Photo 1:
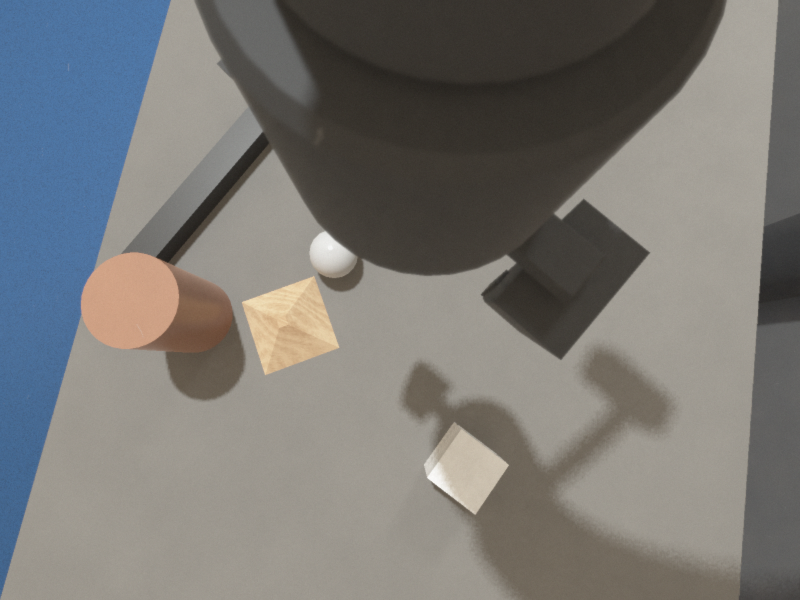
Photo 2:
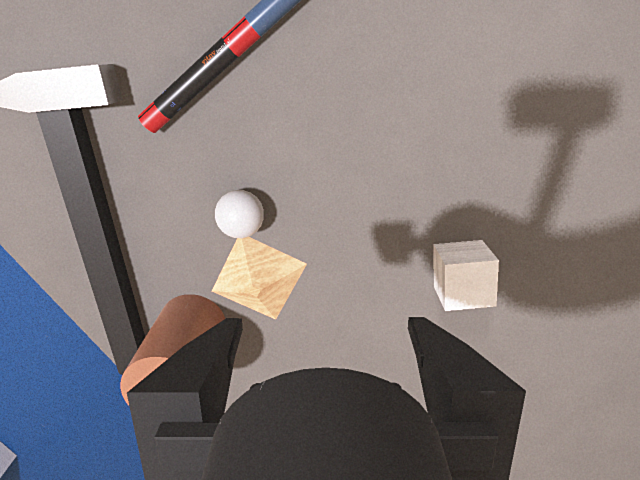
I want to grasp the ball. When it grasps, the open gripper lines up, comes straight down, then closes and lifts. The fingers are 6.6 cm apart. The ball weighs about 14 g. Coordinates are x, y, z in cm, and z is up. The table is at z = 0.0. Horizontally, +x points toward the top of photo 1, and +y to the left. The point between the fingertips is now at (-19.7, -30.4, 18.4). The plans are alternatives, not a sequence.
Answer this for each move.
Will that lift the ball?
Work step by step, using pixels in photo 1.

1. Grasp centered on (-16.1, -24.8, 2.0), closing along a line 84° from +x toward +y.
Open fingertips: (287, 243) and (376, 252)
Their height above the table: 2.0 cm
Way in: clear.
The fingers overlap it by 1.5 cm from their tips.
Width at the pads: 3.4 cm
Once gripped, the pads press on it about 10° from head-on.
Weight: about 14 g
Center of mass: (333, 253), 0.4 cm horizontally from the middle of where it's gripped
The pads can hold that.
Answer: Yes.

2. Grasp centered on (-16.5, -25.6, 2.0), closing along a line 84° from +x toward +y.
Open fingertips: (297, 250) and (386, 258)
Their height above the table: 2.0 cm
Way in: clear.
The fingers overlap it by 1.6 cm from their tips.
Width at the pads: 3.4 cm
Once gripped, the pads press on it about 10° from head-on.
Weight: about 14 g
Center of mass: (333, 253), 0.1 cm horizontally from the middle of where it's gripped
The pads can hold that.
Answer: Yes.

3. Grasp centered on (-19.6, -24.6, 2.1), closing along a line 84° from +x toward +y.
Open fingertips: (282, 290) and (372, 299)
Their height above the table: 2.1 cm
Way in: clear.
Between the pads: nothing. They close 1.1 cm to the side of it.
Answer: No.
